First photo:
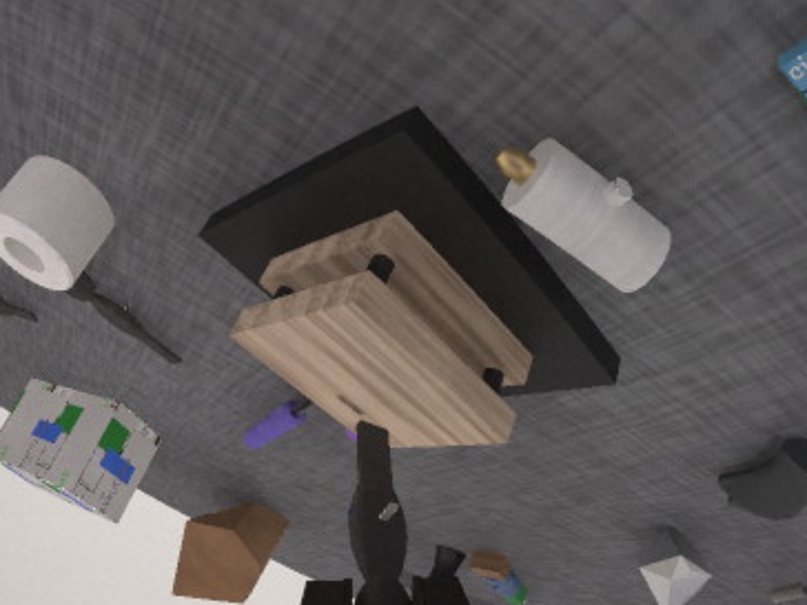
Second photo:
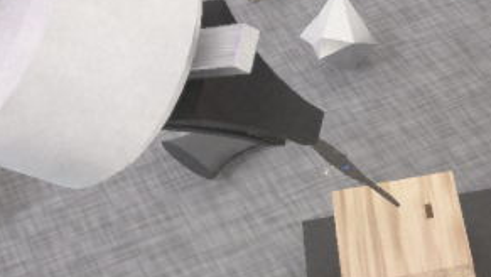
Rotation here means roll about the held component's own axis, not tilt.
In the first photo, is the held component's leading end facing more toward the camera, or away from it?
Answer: Away

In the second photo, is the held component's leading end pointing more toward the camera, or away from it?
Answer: Away

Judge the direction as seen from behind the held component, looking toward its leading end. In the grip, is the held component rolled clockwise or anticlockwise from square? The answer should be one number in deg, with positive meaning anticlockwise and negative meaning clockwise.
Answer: -27
